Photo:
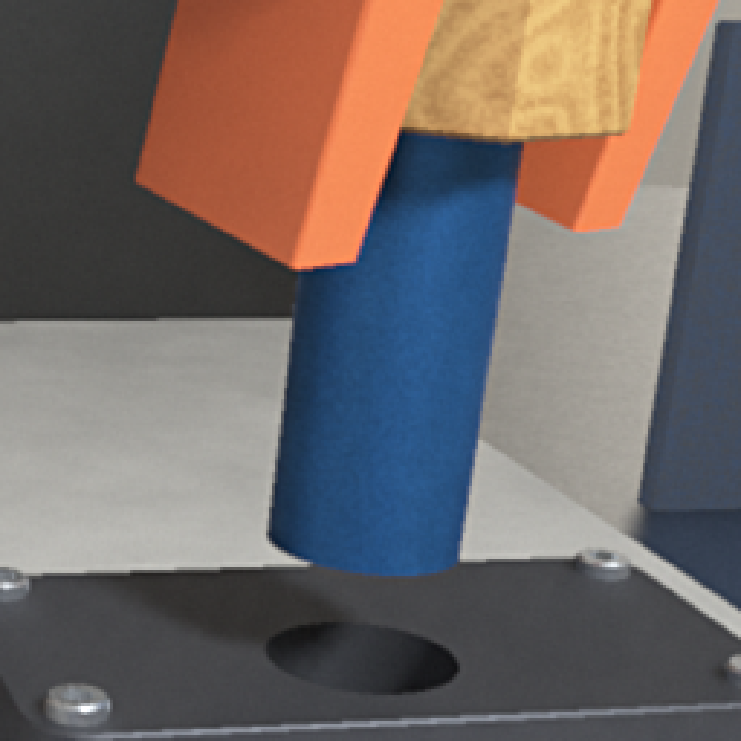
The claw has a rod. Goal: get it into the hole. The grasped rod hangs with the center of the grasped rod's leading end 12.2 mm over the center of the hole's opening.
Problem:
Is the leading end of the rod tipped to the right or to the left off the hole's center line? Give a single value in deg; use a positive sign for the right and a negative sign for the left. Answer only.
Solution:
-1

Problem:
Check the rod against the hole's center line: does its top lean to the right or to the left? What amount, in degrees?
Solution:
1 deg right
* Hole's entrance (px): (361, 656)
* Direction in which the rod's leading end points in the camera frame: [-0.07, 0.93, 0.37]
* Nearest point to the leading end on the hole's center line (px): (375, 543)
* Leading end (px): (362, 545)
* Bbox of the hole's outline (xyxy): [265, 622, 459, 694]

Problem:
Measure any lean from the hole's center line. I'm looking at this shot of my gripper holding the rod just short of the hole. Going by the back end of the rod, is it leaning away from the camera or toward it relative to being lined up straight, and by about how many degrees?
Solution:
Away from the camera, 2°

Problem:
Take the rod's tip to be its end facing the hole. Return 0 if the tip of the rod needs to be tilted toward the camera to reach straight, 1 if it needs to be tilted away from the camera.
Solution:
1
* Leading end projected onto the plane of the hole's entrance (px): (349, 658)
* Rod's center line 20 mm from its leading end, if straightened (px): (385, 347)

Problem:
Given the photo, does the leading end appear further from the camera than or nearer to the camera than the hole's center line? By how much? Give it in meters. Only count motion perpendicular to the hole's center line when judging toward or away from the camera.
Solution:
0.0008 m nearer

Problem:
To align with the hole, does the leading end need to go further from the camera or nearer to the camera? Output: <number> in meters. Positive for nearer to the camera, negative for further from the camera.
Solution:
-0.0008

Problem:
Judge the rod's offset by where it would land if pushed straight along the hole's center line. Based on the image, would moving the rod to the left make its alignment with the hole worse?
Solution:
Yes

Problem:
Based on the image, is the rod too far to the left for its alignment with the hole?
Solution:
Yes
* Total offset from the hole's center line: 0.0015 m
